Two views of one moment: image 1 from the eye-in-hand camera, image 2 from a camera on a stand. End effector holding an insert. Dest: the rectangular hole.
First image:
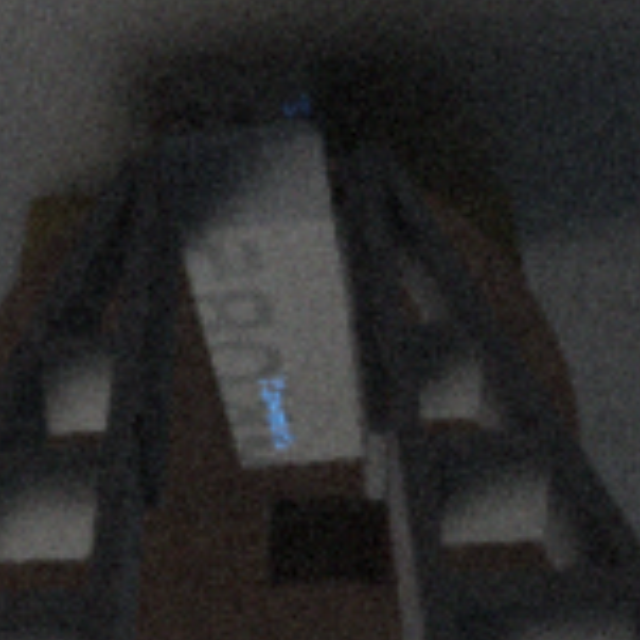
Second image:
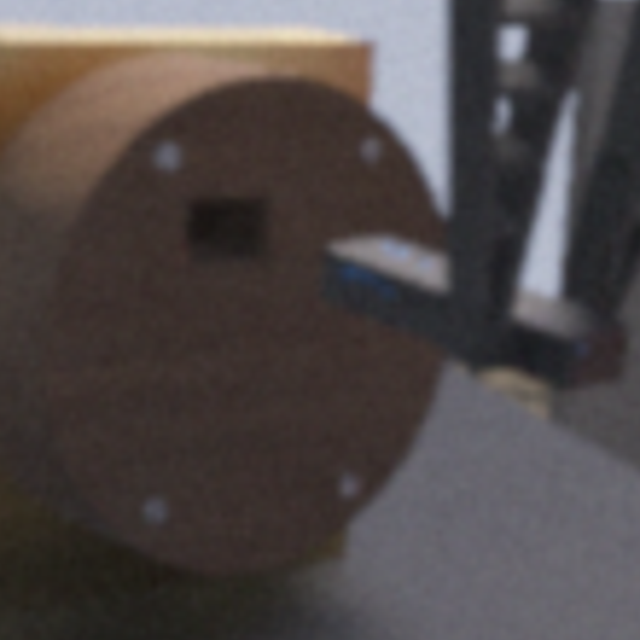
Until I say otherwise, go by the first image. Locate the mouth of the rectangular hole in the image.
(329, 536)
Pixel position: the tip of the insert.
(304, 429)
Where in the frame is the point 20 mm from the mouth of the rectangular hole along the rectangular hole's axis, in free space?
(333, 480)
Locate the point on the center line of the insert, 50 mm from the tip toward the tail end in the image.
(250, 169)
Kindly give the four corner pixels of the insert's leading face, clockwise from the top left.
(251, 407), (356, 397), (360, 453), (251, 463)
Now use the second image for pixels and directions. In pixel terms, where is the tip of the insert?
(349, 266)
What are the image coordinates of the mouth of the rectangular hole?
(228, 231)
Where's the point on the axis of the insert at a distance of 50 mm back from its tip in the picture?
(555, 343)
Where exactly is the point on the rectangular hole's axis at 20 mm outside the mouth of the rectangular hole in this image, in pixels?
(291, 248)
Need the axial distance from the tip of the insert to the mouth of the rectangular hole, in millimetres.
32.1 mm
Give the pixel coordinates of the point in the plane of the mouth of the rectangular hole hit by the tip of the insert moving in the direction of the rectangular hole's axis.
(245, 238)
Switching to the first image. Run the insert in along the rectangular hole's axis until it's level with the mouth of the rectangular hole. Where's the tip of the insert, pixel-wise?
(302, 525)
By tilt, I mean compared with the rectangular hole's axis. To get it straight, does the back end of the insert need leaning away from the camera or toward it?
Toward the camera
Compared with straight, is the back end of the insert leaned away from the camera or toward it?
Away from the camera
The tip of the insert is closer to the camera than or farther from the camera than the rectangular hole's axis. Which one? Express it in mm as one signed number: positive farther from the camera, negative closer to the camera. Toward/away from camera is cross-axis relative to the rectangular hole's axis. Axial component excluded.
1.2
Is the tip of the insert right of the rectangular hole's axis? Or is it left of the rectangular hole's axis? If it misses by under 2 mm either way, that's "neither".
left
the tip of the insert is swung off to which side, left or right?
right
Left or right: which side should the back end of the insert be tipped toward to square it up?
Right
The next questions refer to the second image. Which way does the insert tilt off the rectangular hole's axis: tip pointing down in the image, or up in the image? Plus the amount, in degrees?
up, 4°
